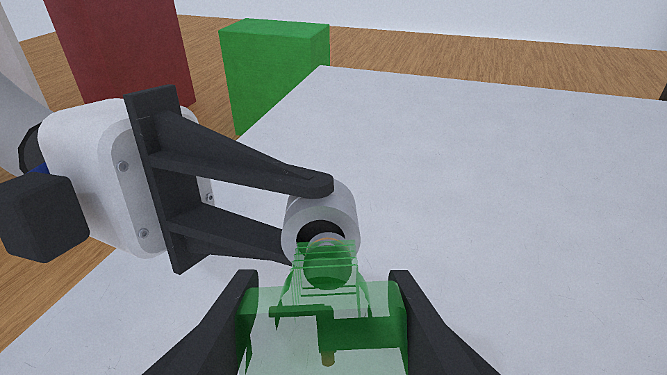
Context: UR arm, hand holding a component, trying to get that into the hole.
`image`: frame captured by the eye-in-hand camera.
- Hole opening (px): x=320, y=241
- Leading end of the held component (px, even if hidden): x=328, y=252
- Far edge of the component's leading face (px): x=328, y=272
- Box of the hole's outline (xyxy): [296, 219, 345, 261]
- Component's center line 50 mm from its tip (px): x=322, y=343
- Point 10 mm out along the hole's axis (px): x=320, y=258
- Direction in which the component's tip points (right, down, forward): [0.02, -0.23, 0.97]
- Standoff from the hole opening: 5.6 mm
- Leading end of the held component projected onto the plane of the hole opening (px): x=328, y=243
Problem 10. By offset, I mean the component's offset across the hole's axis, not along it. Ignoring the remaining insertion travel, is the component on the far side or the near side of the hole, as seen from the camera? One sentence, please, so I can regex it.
It is on the far side.
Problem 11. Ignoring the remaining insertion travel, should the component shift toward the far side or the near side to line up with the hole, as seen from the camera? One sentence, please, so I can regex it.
It should shift toward the near side.
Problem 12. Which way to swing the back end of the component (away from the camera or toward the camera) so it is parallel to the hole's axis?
Away
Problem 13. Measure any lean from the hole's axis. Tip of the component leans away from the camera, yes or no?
Yes
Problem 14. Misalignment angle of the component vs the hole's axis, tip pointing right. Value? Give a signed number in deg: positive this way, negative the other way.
2
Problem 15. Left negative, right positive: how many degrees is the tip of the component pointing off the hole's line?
2°
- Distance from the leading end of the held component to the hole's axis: 2.8 mm
